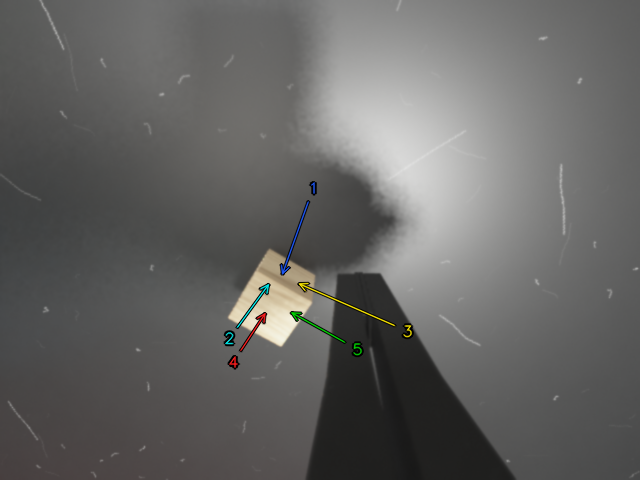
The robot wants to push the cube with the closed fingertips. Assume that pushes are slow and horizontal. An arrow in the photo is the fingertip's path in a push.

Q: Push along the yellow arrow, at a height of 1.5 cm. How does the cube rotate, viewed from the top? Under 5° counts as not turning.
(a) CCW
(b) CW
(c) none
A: a
